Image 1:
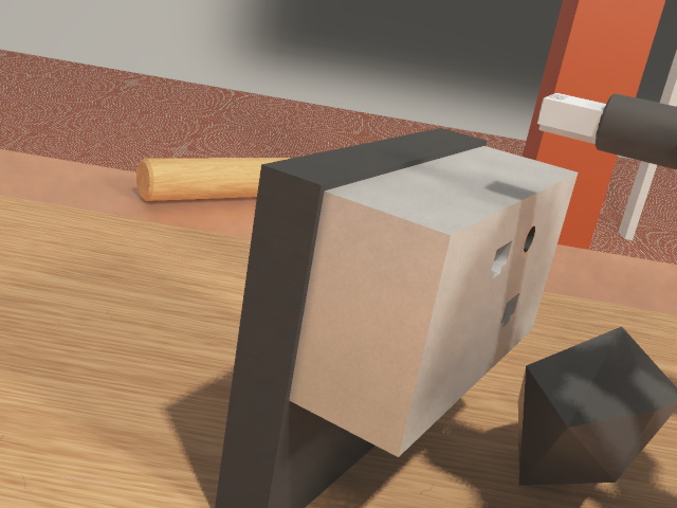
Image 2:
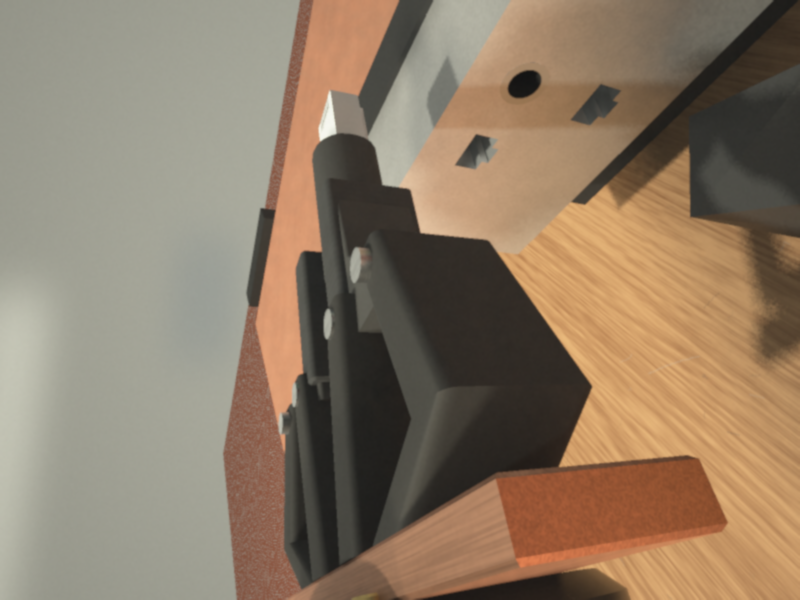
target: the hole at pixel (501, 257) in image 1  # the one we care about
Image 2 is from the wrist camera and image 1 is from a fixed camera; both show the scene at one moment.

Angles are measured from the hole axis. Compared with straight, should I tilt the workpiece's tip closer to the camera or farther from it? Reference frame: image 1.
Farther from the camera.
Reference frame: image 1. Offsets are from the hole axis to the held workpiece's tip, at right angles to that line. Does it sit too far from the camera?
No.
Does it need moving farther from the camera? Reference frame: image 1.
Yes.
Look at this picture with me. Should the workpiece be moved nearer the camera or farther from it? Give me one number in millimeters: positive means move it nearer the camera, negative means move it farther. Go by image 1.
-6.4 mm
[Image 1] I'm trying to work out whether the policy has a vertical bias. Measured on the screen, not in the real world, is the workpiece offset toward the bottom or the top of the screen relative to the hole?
Top
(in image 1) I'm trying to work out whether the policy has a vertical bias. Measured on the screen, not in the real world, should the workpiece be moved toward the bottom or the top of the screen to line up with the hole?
Bottom
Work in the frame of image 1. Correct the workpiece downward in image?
Yes
